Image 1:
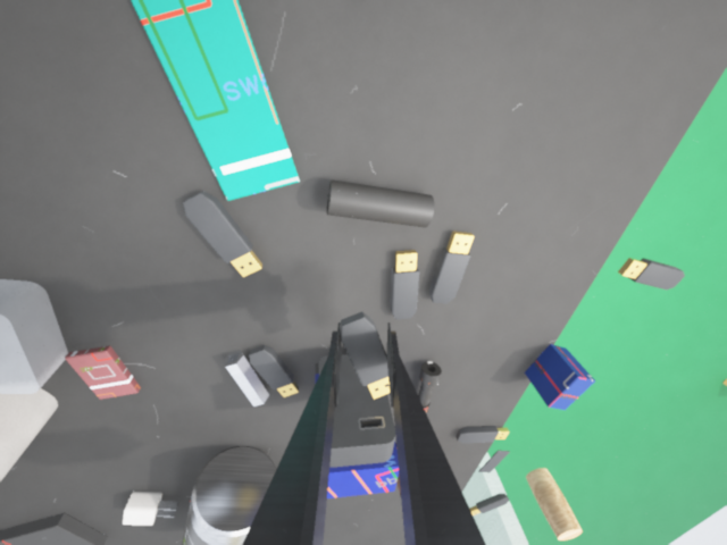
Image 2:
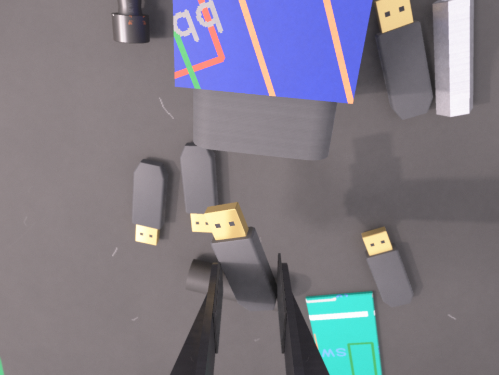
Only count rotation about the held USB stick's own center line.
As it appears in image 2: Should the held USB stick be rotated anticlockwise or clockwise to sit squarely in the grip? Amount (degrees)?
anticlockwise, 12°
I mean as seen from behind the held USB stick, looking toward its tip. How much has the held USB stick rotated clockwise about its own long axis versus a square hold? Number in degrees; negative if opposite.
-12
